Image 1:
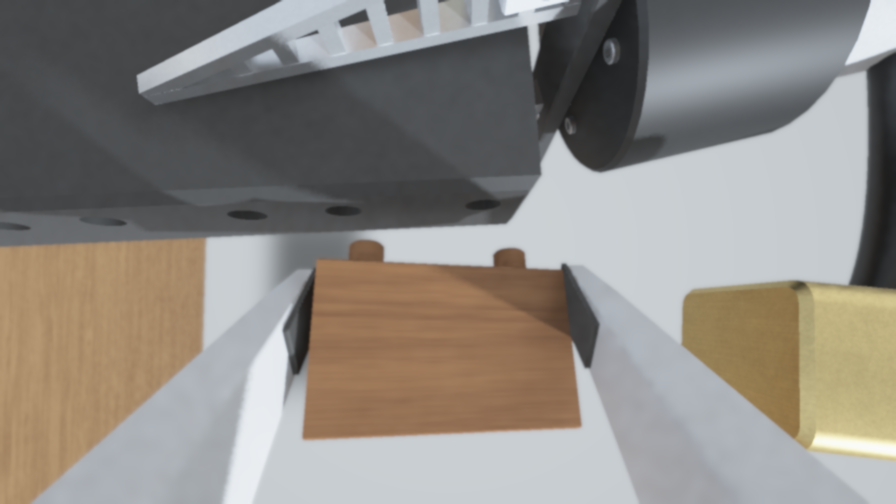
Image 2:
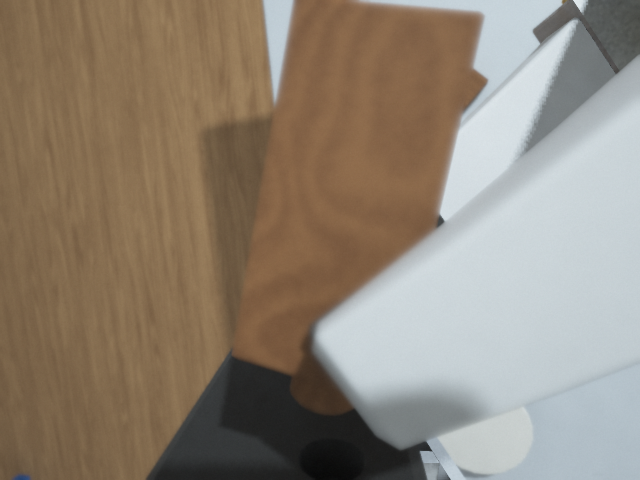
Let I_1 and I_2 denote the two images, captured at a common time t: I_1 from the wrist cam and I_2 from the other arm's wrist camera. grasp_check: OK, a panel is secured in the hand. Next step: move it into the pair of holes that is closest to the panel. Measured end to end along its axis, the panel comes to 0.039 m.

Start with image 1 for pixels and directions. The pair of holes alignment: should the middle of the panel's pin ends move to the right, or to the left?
Left
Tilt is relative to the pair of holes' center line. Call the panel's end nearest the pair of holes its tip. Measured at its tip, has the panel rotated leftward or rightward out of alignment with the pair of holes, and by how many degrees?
Rightward, 2°
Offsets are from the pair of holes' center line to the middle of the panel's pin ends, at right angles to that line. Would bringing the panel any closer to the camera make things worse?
Yes
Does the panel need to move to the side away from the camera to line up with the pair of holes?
Yes
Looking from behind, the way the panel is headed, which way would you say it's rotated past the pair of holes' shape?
Clockwise.
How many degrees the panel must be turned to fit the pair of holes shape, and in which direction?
12° counterclockwise
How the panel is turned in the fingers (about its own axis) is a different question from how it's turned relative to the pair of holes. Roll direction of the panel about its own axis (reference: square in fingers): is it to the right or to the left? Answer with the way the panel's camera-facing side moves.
Right
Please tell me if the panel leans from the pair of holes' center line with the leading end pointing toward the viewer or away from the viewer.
Away
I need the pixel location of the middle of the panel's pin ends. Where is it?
[440, 248]
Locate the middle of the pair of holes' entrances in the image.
[413, 208]
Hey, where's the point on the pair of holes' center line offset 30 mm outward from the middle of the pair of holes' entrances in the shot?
[418, 336]
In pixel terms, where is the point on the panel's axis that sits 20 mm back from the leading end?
[441, 336]
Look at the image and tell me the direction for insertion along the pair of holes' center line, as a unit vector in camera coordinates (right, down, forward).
[-0.05, -0.98, 0.17]
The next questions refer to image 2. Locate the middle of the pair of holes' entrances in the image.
[335, 394]
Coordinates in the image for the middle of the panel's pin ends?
[349, 350]
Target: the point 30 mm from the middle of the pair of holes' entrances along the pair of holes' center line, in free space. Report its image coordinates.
[342, 216]
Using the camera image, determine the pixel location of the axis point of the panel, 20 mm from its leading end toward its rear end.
[377, 220]
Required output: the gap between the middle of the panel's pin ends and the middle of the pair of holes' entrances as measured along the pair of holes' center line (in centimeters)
1.04
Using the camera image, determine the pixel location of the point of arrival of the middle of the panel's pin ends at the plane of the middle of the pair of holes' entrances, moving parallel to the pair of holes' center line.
[346, 414]
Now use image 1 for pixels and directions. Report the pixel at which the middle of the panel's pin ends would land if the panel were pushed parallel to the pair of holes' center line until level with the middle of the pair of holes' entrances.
[438, 204]
